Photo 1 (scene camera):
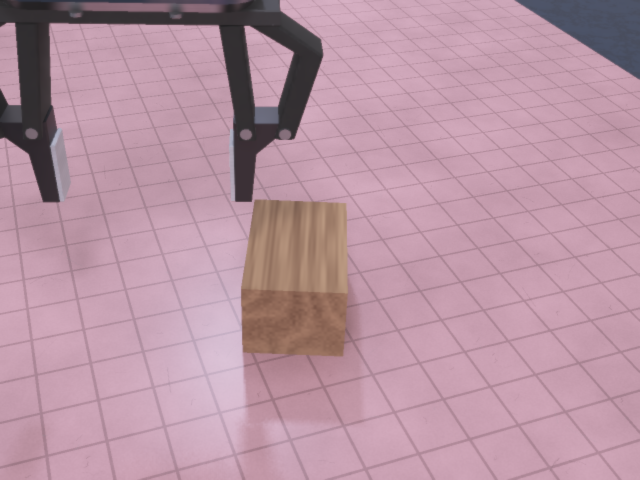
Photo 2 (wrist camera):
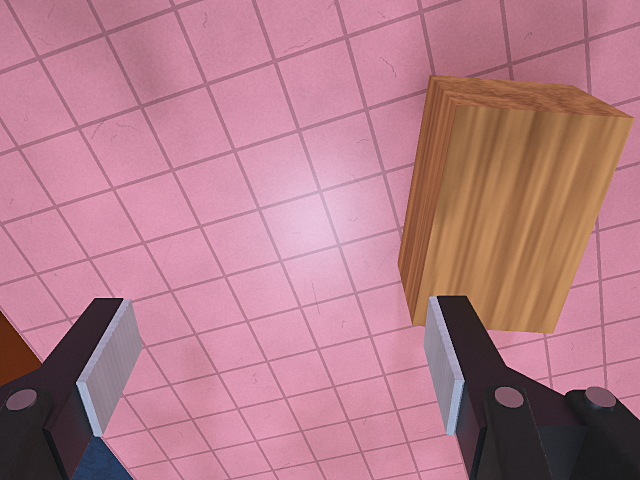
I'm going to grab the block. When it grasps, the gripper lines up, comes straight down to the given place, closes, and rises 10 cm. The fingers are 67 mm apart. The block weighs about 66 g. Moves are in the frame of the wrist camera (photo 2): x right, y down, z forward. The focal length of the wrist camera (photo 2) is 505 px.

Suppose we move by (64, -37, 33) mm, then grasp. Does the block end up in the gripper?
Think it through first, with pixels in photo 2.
Open fingertips: (392, 182) and (617, 180)
Their height above the table: 20 mm
Way in: clear.
The fingers overlap it by 17 mm from their tips.
Width at the pads: 45 mm
Once gripped, the pads press on it about 5° from head-on.
Weight: about 66 g
Center of mass: (492, 205), 9 mm horizontally from the middle of where it's gripped
The pads can hold that.
Answer: Yes
